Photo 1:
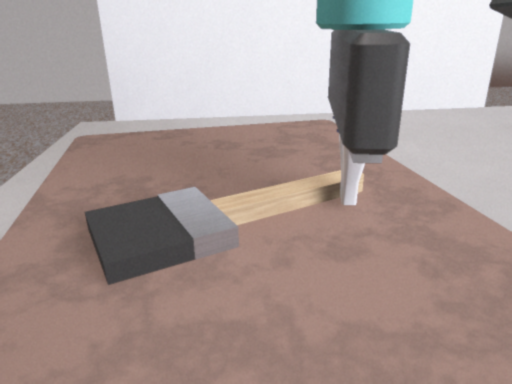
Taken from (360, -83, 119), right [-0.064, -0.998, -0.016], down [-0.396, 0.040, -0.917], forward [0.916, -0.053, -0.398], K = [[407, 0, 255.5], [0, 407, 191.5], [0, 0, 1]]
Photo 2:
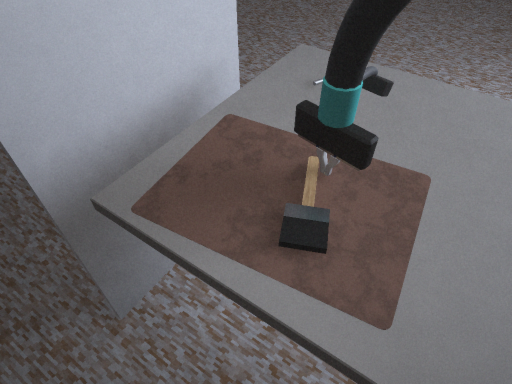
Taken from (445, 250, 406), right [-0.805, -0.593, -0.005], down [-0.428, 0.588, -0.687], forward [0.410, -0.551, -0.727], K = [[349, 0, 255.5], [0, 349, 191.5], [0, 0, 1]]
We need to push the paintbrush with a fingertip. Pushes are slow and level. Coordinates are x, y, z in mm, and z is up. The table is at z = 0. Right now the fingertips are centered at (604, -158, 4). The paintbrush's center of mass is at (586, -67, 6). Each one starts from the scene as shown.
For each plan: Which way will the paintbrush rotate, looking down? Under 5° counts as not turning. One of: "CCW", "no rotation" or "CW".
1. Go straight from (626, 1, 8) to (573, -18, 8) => CCW
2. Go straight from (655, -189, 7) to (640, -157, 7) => no rotation
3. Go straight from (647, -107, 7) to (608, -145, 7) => CW
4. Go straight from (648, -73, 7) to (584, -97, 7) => CW
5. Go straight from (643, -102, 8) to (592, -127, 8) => CW
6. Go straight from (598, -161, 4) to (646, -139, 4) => CCW
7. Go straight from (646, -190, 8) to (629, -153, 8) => no rotation
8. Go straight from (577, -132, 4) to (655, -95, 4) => CCW
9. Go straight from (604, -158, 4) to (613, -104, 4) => CCW
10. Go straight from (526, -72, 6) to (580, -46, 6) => CW
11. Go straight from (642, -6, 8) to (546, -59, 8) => CCW
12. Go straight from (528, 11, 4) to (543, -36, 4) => CCW
